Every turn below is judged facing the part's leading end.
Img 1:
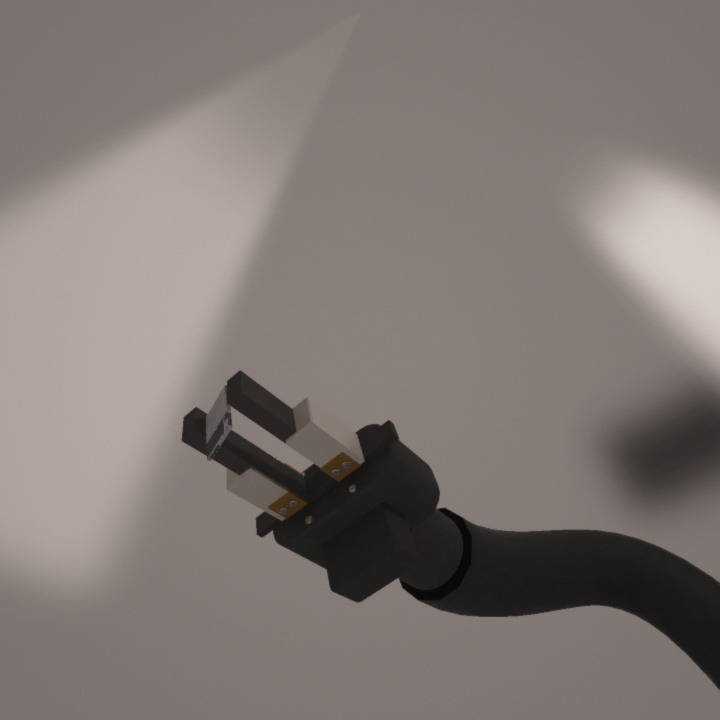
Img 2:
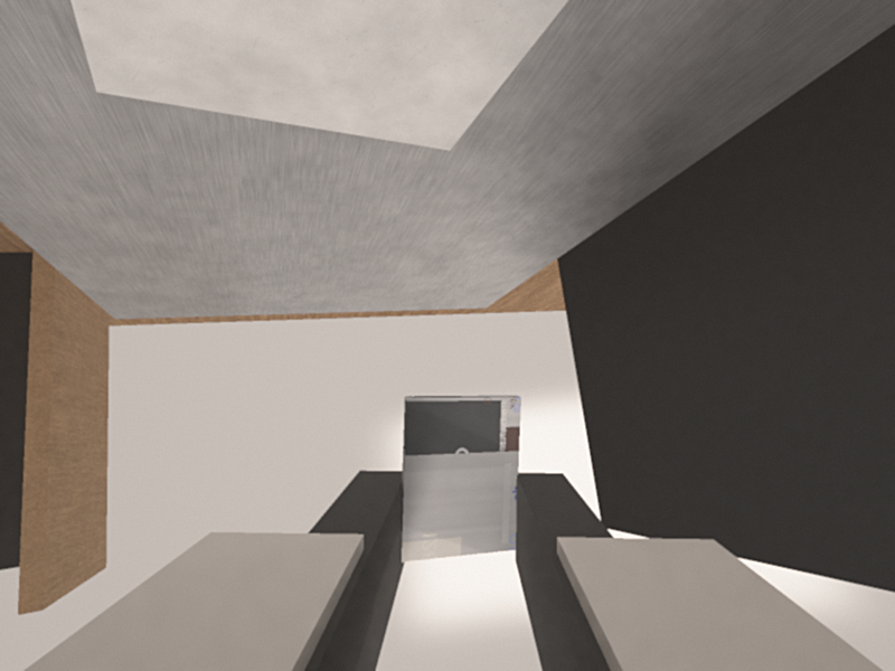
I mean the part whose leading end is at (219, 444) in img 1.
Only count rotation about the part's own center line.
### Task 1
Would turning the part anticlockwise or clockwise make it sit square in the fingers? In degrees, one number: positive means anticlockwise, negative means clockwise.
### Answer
-18
